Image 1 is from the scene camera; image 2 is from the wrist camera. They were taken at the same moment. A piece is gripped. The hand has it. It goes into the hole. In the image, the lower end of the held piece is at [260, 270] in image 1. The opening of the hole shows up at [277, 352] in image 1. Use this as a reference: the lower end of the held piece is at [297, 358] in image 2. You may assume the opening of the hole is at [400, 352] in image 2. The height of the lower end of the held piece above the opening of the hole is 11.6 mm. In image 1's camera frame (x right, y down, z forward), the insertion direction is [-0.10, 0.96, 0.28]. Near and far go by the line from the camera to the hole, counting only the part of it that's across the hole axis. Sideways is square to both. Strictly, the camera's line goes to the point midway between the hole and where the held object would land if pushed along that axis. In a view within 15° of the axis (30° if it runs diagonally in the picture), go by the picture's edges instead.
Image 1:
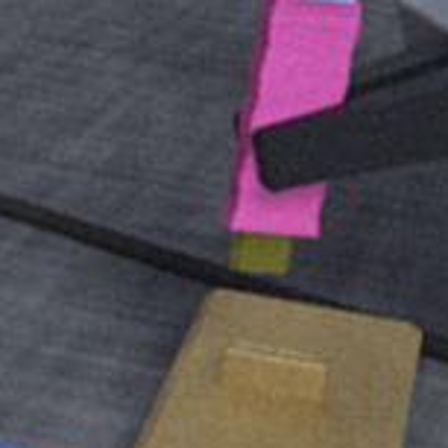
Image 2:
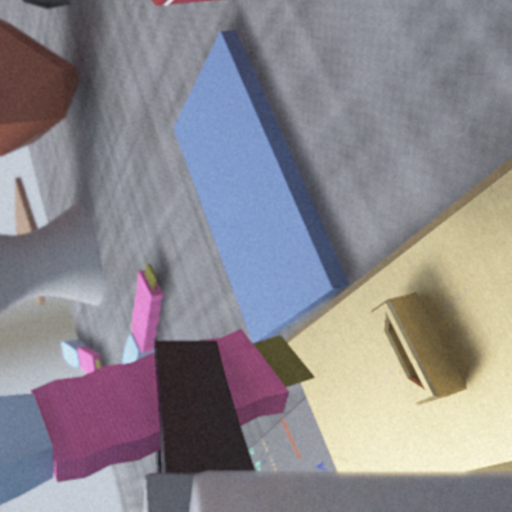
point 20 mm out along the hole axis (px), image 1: [301, 201]
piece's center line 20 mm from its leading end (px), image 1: [290, 115]
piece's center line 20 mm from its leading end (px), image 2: [161, 399]
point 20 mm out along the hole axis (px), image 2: [264, 389]
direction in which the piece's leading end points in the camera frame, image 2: [0.93, -0.18, 0.31]
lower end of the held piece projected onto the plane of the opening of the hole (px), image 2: [370, 339]
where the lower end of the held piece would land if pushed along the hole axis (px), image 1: [246, 358]
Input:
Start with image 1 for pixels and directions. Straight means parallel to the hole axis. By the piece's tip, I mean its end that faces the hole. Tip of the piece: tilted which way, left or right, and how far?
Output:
2° to the left
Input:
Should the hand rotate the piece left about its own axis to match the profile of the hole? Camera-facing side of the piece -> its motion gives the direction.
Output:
yes
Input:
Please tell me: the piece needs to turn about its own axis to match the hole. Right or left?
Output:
left
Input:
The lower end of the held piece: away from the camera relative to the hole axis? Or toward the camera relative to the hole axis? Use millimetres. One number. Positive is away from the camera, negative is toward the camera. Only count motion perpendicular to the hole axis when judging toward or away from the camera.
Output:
-4
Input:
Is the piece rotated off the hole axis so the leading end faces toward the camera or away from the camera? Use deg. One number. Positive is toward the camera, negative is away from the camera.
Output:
2
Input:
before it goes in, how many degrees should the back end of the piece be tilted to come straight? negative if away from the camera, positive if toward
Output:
+2°
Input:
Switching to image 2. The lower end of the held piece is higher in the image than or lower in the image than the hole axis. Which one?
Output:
higher
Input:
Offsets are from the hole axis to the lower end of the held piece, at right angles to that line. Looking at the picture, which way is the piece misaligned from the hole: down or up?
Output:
Up
